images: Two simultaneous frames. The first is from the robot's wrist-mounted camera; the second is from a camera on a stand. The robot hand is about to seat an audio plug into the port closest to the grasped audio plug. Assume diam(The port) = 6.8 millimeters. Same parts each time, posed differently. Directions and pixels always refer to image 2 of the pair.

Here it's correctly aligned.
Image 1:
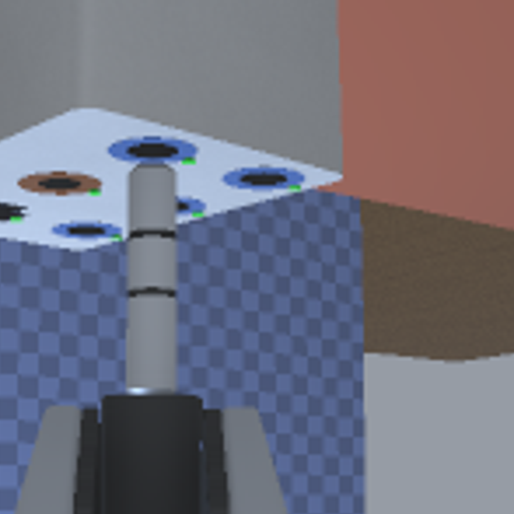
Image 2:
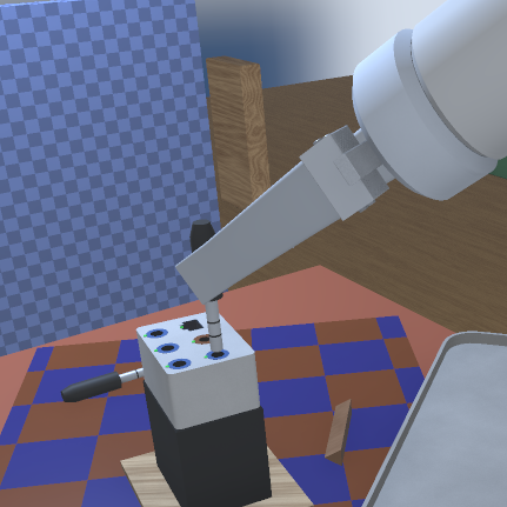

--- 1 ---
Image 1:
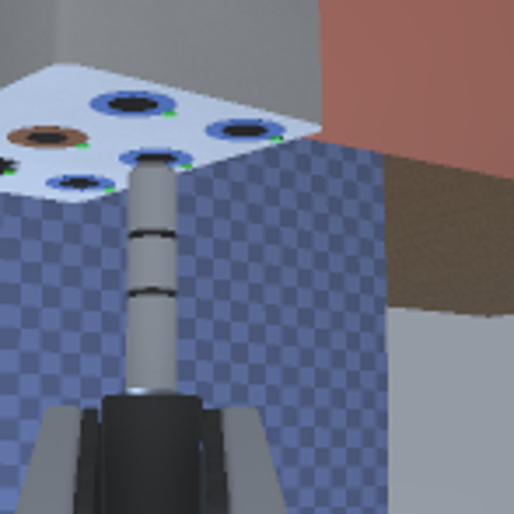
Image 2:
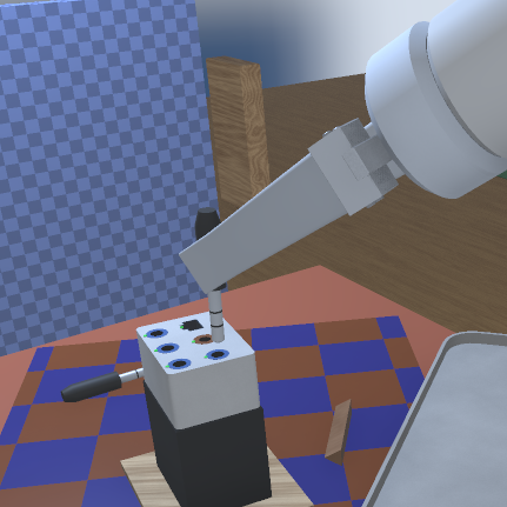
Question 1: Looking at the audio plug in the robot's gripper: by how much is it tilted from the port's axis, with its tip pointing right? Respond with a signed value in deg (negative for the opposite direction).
-2
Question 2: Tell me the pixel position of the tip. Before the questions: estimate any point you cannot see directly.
[218, 340]
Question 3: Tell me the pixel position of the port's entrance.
[217, 354]
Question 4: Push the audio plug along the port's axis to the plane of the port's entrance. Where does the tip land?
[220, 357]
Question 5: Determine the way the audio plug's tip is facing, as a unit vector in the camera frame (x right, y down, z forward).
[-0.01, 0.89, 0.46]
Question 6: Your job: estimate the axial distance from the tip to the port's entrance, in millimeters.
10 mm

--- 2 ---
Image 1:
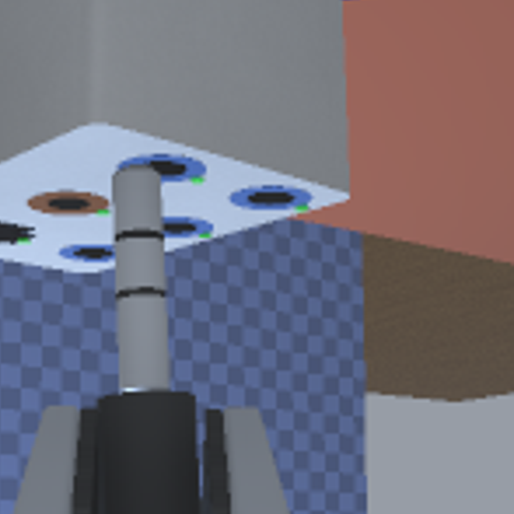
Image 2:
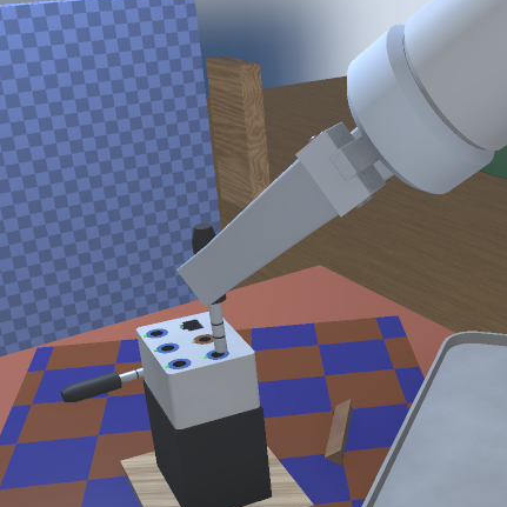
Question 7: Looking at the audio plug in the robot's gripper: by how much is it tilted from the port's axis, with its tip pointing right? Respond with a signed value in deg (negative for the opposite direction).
+1
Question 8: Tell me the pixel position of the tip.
[221, 351]
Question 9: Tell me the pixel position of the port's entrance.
[217, 354]
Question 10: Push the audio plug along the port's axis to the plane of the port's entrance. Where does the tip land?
[221, 351]
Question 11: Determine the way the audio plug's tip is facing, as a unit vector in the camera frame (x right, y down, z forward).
[0.03, 0.87, 0.49]
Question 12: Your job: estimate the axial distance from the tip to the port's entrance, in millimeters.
0 mm
